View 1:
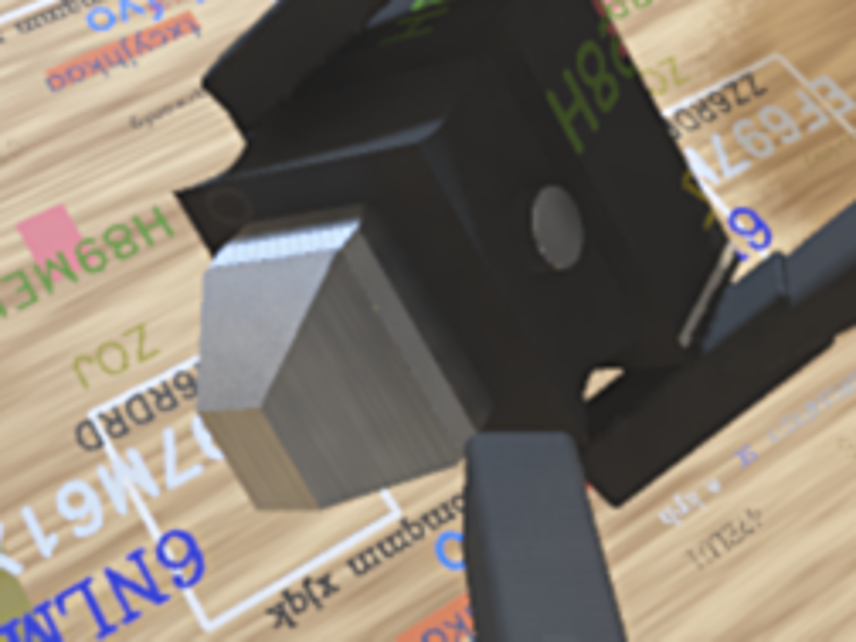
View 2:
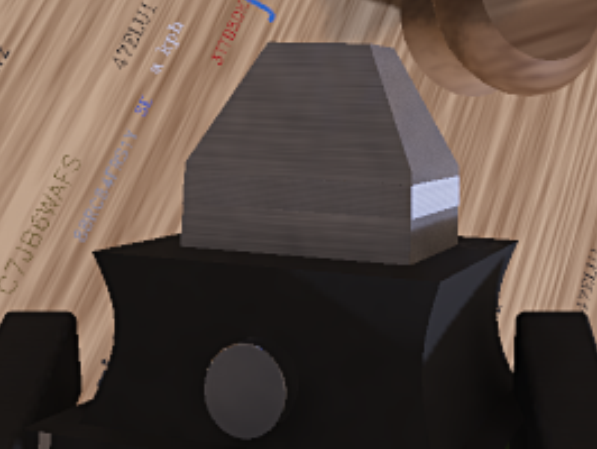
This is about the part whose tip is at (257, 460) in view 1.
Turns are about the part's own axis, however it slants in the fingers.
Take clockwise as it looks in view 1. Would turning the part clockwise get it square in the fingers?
No
